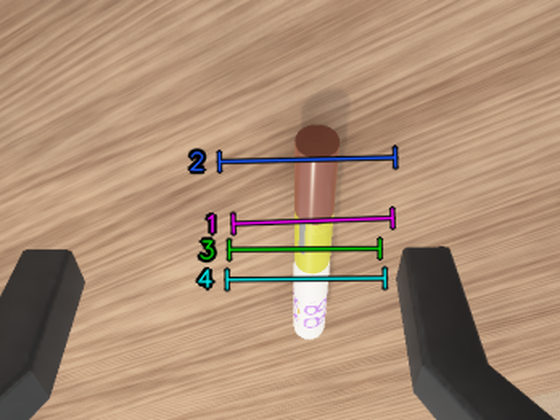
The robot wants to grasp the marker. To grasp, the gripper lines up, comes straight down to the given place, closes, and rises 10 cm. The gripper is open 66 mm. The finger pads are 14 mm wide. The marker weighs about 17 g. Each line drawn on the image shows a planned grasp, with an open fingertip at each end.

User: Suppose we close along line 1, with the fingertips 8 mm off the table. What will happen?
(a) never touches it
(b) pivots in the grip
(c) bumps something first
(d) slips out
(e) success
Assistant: e
